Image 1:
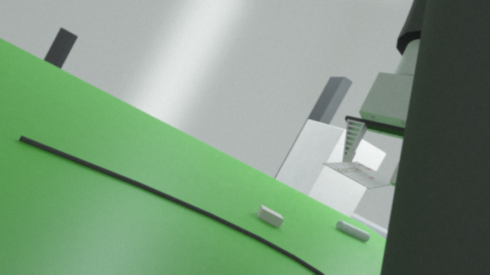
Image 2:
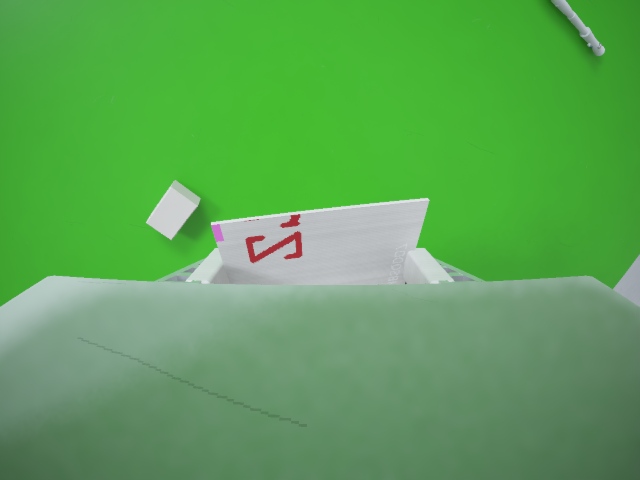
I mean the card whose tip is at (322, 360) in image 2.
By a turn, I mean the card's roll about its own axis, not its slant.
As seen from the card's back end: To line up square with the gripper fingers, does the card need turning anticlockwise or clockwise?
clockwise
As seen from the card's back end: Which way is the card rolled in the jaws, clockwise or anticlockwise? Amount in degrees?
10° anticlockwise
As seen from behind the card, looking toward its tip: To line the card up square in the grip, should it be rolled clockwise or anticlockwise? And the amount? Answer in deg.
10° clockwise
